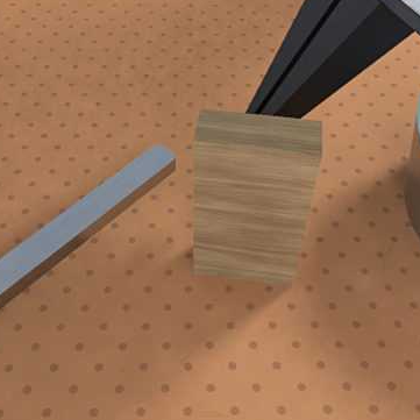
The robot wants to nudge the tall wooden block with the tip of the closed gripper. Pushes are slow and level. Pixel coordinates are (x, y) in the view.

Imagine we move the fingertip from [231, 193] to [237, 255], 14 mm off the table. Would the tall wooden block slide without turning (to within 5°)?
No.
